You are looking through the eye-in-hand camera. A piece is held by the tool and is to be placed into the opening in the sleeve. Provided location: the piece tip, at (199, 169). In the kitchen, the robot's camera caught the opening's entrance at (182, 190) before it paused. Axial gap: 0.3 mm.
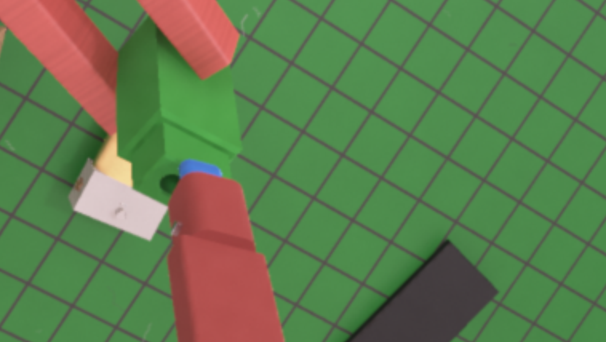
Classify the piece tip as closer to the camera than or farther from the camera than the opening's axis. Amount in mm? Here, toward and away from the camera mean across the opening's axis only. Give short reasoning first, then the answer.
Tip at (199, 169), opening at (182, 190)
Gap along the axis ≈ 0.3 mm
Pushed straight in, it lands at (199, 167)
Its miss has a component of 20.9 px closer to the camera
Scale that way ≈ 5.24 px/mm
Offset = 20.9 / 5.24 = 4.0 mm
Answer: closer, 4.0 mm
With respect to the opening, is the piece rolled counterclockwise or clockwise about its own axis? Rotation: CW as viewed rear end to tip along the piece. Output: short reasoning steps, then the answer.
Across its tip, its midline runs from (179, 164) to (219, 174)
Matched to the opening, that would run from (181, 160) to (217, 178)
So it's rolled about 13° counterclockwise
Answer: counterclockwise
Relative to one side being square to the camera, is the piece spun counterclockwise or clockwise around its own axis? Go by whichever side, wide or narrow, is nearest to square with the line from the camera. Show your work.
Across its tip, its midline runs from (179, 164) to (219, 174)
Square to the camera, that would run from (178, 173) to (221, 165)
So it's rolled about 31° clockwise
Answer: clockwise
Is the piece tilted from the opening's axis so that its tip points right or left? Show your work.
Tip at (199, 169)
20 mm back along its center line: (219, 279)
If it were straight, that would be at (210, 284)
The difference has a component of 9.4 px right
At about 8.1 px/mm, that's 9.4 / 8.1 = 1.2 mm
Its rear end leans asin(1.2 / 20) = 3° that way, so its tip points left
Answer: left
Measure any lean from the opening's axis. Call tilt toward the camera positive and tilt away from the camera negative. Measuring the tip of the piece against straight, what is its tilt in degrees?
-2°
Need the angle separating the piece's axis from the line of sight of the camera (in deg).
42°
